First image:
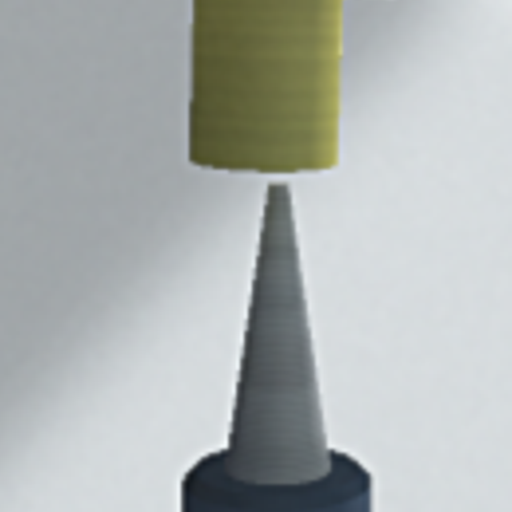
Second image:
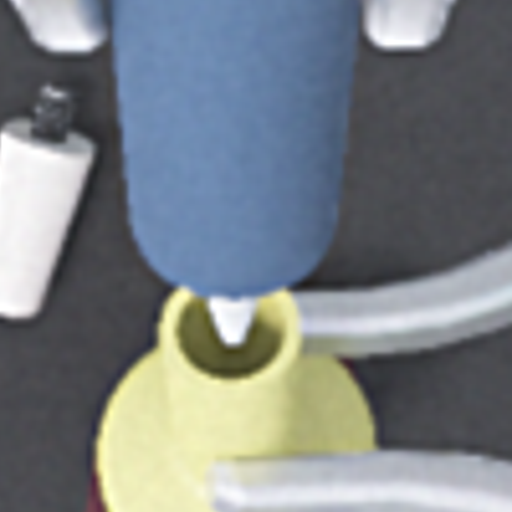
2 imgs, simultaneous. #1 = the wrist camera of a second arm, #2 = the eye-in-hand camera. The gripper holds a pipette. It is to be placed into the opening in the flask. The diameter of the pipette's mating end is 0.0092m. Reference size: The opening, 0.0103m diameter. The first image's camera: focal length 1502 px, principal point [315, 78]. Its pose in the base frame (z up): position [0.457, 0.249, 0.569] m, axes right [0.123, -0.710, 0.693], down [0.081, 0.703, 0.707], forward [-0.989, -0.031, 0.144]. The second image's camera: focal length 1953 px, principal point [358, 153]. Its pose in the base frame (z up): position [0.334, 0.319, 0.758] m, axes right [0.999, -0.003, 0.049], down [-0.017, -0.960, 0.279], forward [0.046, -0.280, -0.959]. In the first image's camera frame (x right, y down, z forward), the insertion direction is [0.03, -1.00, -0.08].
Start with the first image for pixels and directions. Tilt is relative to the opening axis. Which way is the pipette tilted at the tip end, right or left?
Left
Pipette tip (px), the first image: [278, 184]
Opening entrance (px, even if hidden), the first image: [263, 161]
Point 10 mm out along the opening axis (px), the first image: [259, 277]
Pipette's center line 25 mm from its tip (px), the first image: [277, 472]
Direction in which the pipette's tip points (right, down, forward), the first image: [0.01, -1.00, -0.05]
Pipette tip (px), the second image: [233, 334]
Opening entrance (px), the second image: [231, 329]
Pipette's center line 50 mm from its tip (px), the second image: [235, 44]
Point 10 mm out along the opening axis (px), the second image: [228, 281]
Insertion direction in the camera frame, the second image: [-0.03, 0.50, 0.87]
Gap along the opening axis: 1.9 mm
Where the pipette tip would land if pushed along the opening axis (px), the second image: [233, 342]
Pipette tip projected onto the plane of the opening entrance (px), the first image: [279, 162]
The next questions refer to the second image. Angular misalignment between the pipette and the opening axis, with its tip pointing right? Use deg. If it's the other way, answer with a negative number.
-1.4
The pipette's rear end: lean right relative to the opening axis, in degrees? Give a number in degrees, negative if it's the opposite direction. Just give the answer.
1.4
